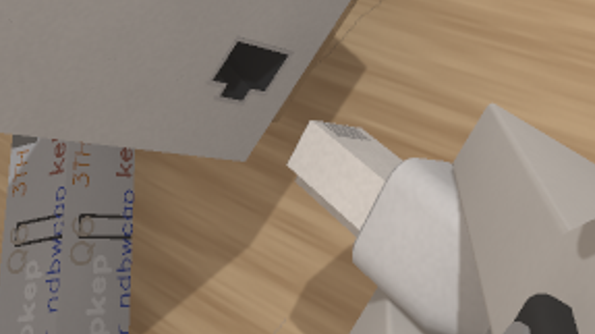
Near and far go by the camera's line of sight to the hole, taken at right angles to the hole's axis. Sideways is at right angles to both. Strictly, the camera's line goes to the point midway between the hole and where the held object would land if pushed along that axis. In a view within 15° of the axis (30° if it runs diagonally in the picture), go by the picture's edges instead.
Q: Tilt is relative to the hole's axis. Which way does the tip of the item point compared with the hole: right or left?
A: Left

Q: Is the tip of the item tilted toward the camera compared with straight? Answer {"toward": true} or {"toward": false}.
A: {"toward": false}

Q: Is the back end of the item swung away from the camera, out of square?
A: No
